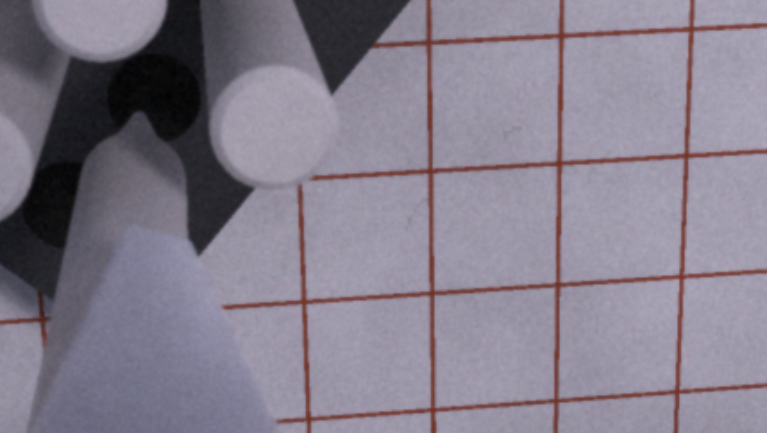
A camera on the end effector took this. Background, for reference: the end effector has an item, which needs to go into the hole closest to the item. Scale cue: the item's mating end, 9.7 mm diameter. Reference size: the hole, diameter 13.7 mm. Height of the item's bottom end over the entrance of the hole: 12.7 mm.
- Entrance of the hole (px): (154, 98)
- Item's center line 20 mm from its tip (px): (135, 159)
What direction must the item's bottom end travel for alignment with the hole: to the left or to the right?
Right
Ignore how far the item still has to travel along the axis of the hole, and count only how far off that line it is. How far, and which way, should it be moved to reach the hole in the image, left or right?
1.8 mm right
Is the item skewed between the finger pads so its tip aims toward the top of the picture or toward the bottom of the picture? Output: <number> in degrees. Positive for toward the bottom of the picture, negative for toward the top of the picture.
1
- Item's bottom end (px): (139, 118)
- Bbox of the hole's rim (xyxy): [107, 53, 201, 143]
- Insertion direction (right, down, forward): [-0.10, -0.27, 0.96]
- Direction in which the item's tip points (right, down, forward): [-0.10, -0.25, 0.96]
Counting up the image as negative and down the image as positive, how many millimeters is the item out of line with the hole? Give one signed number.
-0.6 mm
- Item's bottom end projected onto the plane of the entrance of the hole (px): (141, 95)
